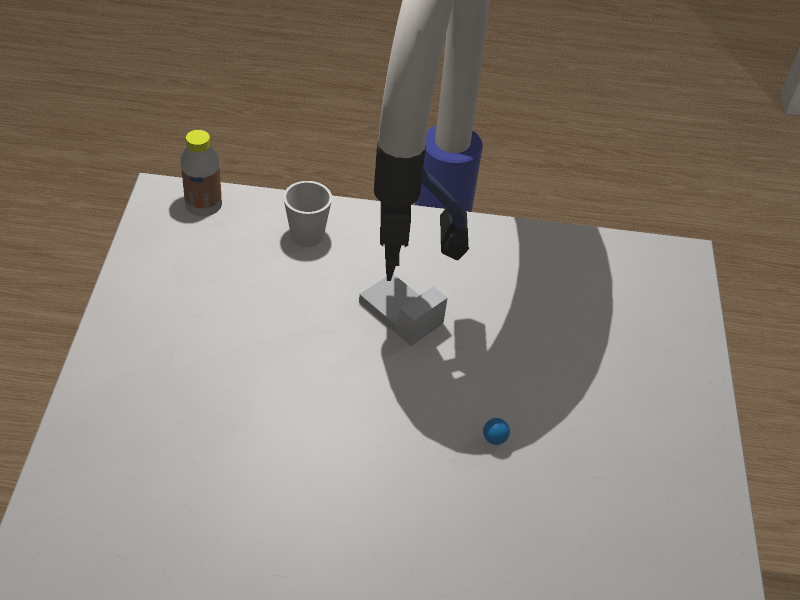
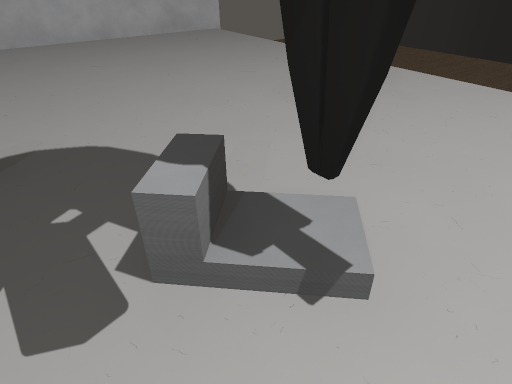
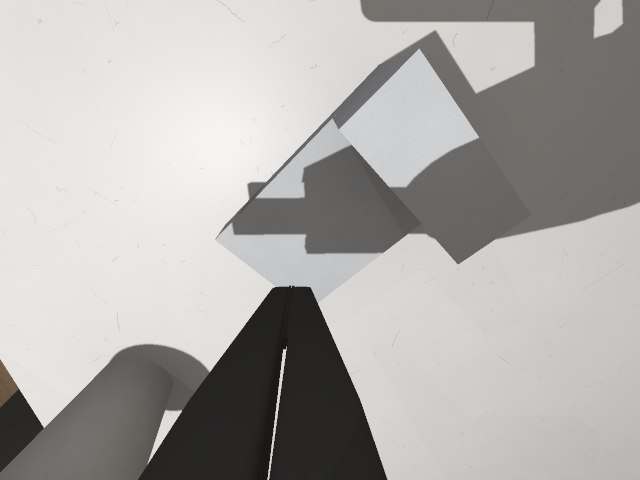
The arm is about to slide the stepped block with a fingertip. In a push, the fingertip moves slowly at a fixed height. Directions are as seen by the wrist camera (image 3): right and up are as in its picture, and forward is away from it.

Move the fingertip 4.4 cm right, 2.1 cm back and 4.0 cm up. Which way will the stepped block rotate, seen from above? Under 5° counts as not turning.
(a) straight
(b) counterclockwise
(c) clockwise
a

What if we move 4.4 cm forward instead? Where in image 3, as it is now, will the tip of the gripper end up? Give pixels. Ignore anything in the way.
[300, 275]

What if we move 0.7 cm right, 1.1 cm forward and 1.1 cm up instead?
[311, 259]

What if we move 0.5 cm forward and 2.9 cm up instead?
[293, 212]

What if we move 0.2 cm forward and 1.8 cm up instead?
[292, 240]

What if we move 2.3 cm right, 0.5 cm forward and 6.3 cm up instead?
[353, 123]

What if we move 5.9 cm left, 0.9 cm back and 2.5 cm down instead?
[110, 370]
